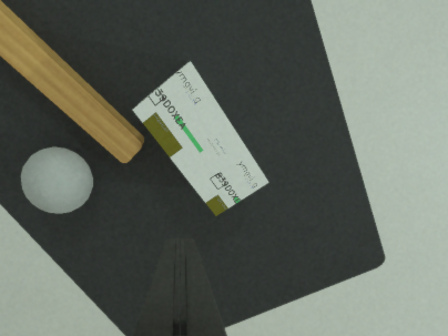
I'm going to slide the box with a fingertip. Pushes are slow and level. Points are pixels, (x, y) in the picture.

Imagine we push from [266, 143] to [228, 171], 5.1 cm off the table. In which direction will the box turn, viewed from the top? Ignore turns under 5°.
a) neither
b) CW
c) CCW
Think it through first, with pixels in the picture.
In the picture, it goes mostly left.
The center of mass is at [202, 139]. Projected to the push's height, it's at [203, 144].
The push's line passes below the center of mass.
Pushing left, below the center of mass, turns it clockwise.
Answer: b
